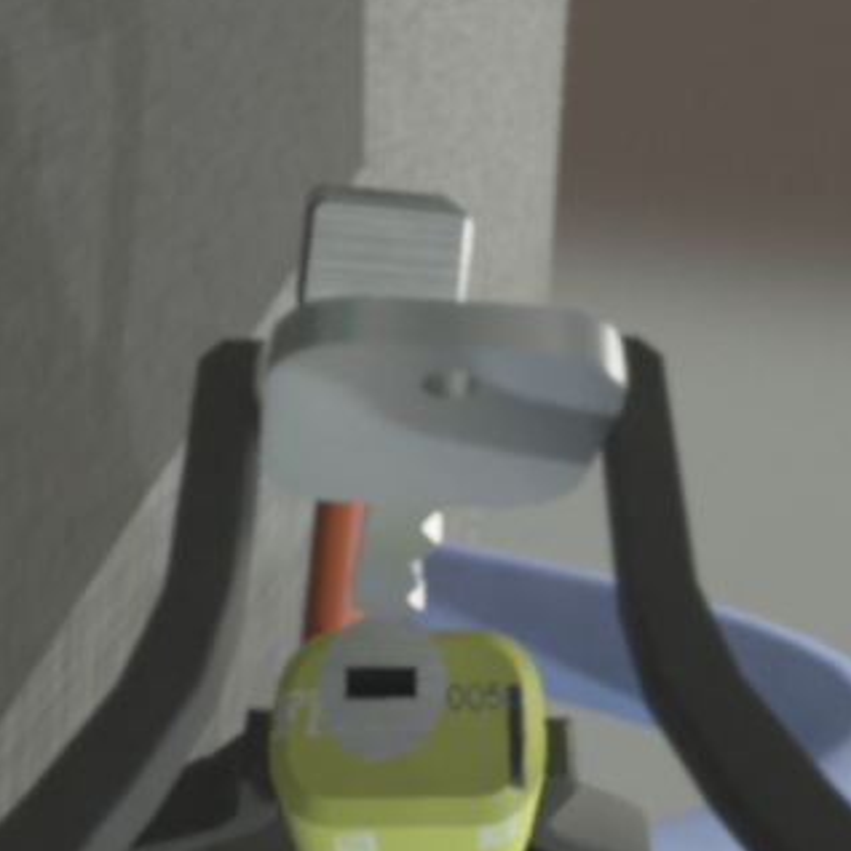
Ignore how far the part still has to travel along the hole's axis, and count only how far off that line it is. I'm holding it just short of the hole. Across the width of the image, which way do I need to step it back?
To the left.
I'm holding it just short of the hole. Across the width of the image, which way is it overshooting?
To the right.
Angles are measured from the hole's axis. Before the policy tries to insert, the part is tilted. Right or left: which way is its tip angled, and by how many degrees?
Left, 7 degrees
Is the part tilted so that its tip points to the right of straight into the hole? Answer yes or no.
no
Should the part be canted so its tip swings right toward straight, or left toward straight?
Right
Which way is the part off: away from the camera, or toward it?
away
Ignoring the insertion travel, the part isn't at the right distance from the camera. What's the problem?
It's too far from the camera.
